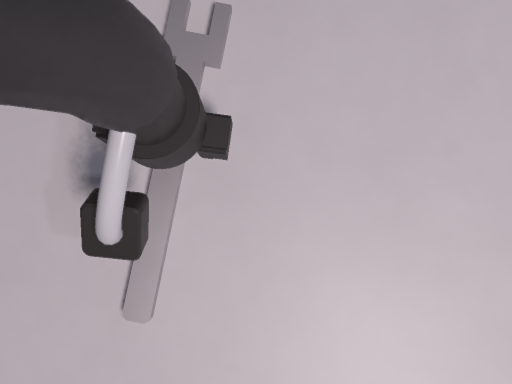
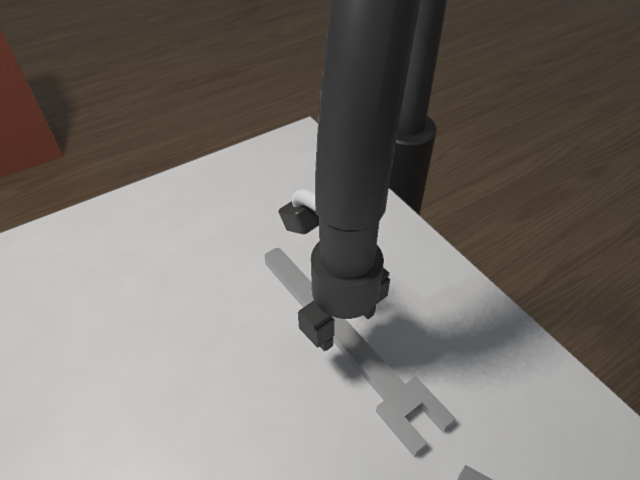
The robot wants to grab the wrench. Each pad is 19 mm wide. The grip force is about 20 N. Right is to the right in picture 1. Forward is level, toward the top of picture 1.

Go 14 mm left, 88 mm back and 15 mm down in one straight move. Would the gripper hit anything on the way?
No
